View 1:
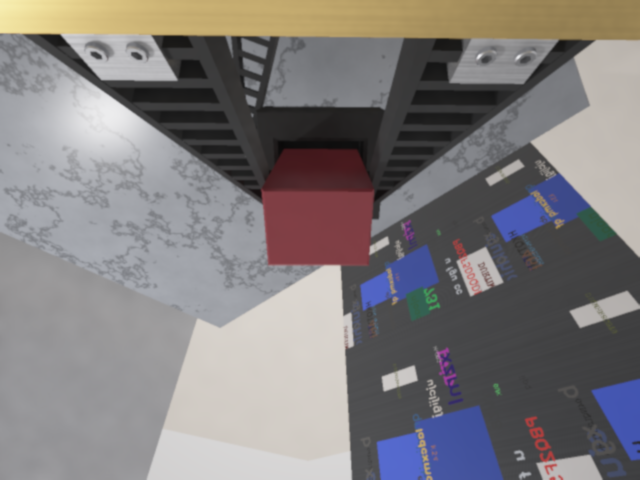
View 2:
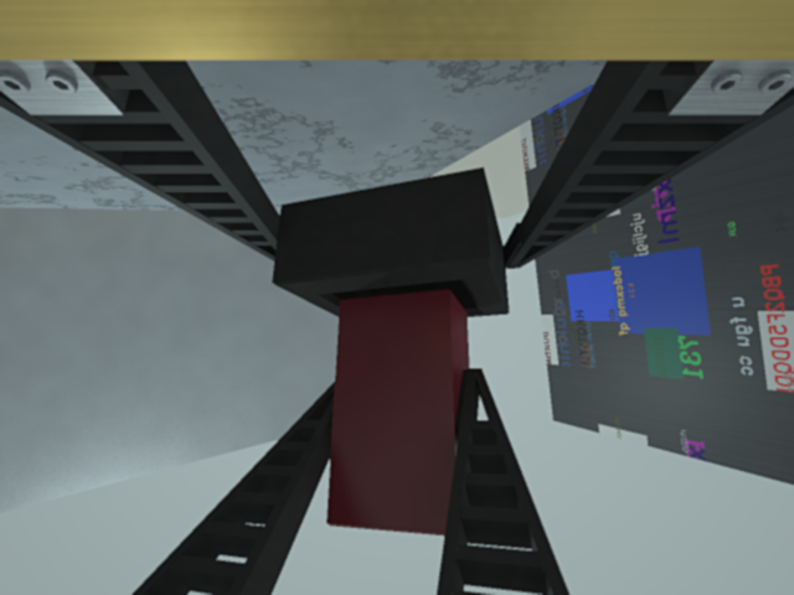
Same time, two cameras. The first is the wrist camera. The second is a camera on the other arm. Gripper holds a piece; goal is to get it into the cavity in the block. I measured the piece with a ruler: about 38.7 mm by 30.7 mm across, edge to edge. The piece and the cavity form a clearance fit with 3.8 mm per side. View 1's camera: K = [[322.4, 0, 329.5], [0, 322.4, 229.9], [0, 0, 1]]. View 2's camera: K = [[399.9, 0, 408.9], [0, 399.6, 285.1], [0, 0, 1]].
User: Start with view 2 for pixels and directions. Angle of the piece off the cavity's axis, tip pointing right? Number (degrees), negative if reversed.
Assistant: 0

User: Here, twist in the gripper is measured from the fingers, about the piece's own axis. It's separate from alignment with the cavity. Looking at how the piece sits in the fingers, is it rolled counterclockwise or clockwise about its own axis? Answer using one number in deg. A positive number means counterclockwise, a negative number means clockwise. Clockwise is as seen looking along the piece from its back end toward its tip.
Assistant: 0
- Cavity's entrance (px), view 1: (320, 176)
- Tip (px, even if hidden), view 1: (320, 176)
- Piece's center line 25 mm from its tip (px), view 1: (320, 191)
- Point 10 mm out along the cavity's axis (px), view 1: (320, 182)
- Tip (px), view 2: (407, 305)
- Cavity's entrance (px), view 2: (407, 304)
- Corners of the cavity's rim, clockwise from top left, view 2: (324, 295), (459, 281), (478, 312), (369, 321)
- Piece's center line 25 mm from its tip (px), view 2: (406, 374)
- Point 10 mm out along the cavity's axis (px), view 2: (407, 331)
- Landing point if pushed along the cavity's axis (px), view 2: (407, 304)
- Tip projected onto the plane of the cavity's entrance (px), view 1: (320, 176)
